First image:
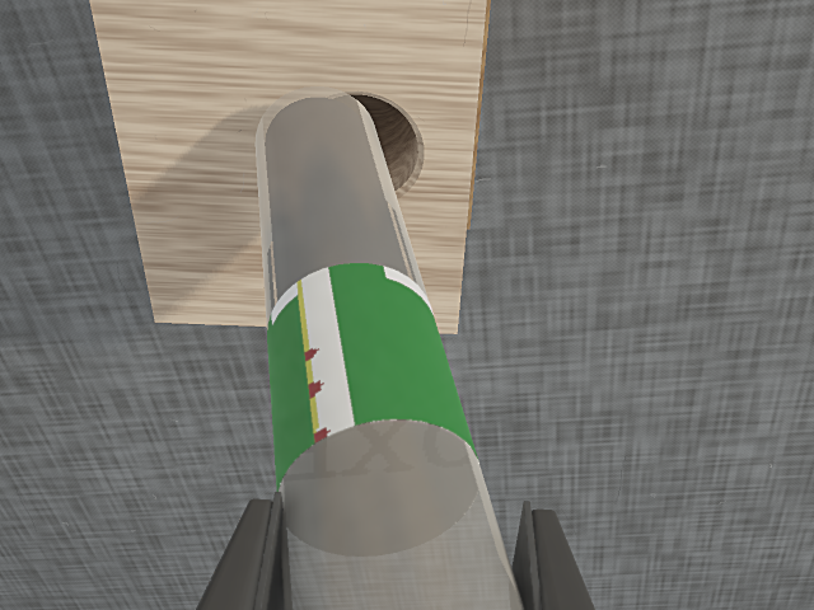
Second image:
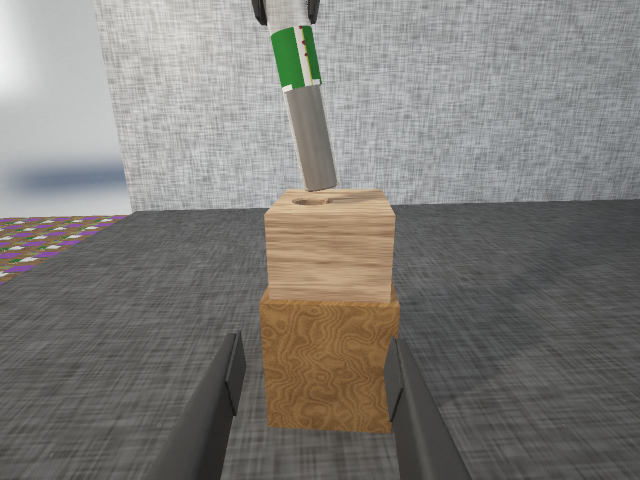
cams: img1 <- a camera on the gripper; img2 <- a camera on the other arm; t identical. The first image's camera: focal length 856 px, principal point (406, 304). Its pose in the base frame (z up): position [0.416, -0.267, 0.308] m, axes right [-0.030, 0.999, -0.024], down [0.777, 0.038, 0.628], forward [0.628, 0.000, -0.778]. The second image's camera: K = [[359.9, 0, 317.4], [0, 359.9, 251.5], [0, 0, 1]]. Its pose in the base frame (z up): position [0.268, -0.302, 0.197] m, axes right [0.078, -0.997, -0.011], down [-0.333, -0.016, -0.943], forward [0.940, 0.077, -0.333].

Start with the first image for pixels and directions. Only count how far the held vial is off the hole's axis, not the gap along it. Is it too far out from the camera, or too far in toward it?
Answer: Too far in toward the camera, 6.6 mm.
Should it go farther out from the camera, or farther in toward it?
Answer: Farther out from the camera, 6.6 mm.
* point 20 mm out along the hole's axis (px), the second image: (311, 170)
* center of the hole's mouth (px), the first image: (358, 153)
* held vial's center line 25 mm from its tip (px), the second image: (314, 147)
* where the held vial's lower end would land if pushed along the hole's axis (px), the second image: (322, 203)
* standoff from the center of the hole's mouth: 10.4 mm
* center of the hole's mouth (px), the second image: (312, 201)
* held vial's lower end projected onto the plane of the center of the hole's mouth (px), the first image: (321, 116)
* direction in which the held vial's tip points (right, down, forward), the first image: [-0.17, -0.61, 0.78]
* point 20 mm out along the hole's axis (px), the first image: (350, 204)
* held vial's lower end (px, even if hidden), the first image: (316, 141)
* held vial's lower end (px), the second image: (322, 187)
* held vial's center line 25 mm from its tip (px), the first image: (328, 208)
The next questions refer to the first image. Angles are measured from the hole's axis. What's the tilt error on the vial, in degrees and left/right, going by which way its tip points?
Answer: 11° left
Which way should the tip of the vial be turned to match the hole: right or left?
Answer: Right
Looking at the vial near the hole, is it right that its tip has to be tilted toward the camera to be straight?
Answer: Yes
